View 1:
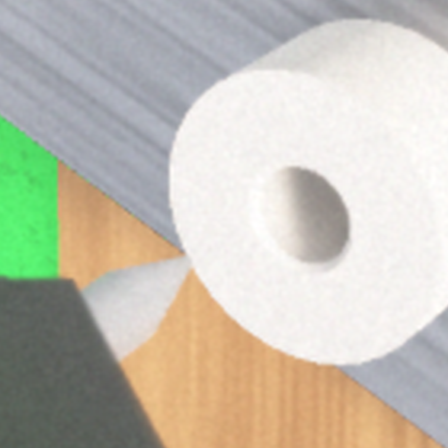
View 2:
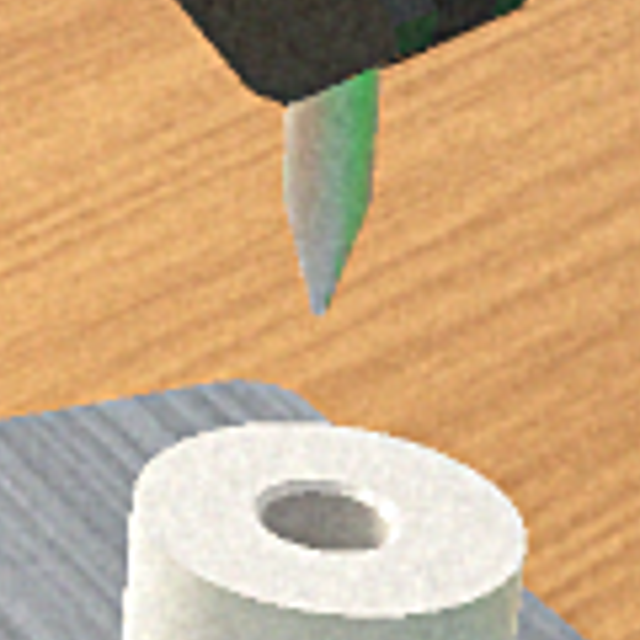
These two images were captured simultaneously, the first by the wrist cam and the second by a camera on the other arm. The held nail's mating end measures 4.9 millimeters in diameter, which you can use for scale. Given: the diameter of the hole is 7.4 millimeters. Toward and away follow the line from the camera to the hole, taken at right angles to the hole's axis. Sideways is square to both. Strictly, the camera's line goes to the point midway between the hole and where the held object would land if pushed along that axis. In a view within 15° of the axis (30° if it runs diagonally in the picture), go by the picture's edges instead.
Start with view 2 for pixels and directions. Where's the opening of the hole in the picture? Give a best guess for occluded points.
(327, 515)
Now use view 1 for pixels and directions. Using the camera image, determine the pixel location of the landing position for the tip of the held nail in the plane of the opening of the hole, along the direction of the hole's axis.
(300, 184)
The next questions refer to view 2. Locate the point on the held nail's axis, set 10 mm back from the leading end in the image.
(329, 154)
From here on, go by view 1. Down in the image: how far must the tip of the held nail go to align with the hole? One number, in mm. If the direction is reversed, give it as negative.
1.9
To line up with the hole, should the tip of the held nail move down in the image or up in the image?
down
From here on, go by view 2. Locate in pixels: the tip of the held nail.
(318, 313)
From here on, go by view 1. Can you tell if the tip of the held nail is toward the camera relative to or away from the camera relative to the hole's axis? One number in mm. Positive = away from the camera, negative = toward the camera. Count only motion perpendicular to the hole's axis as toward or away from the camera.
-1.8
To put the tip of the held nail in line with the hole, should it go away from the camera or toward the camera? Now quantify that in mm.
away, 1.8 mm
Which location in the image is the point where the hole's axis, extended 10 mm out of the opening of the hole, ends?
(223, 271)
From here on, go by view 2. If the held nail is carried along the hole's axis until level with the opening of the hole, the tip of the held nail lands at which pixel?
(299, 530)
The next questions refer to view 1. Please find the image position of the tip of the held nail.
(188, 261)
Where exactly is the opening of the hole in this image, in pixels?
(299, 218)
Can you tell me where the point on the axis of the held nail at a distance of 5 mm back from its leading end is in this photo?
(146, 291)
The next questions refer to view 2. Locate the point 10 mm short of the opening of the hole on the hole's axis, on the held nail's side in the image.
(341, 365)
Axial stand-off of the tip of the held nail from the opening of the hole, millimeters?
14.3 mm
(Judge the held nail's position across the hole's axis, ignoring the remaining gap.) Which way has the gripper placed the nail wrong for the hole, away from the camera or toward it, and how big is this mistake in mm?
Toward the camera, 2.2 mm.
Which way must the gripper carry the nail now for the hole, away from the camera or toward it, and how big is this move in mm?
Away from the camera, 2.2 mm.
